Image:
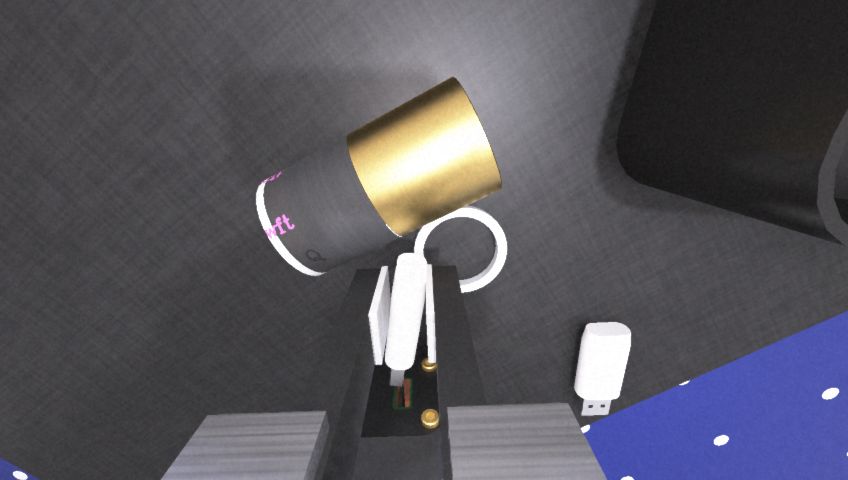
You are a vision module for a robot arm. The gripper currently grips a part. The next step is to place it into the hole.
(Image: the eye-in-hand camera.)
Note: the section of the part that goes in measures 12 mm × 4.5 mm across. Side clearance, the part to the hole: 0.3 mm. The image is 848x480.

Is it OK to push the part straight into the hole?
No. Tilt the part's tail end 9° to the left and 10° away from the viewer, pivoting on its tip. Shift the part 1.4 mm to the right. Then guide it straight in.

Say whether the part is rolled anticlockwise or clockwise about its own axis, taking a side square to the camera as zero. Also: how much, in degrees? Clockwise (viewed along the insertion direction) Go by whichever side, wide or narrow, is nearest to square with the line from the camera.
Anticlockwise, 2°
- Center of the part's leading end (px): (397, 371)
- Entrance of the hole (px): (403, 392)
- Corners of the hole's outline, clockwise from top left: (397, 379), (410, 379), (409, 407), (394, 407)
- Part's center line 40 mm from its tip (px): (409, 282)
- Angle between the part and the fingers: 81°
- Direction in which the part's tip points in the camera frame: [-0.13, 0.86, 0.50]

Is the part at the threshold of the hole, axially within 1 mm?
No
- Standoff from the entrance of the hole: 10.7 mm
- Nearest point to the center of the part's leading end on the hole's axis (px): (401, 369)
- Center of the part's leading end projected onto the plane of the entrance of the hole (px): (399, 393)
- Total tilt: 13°
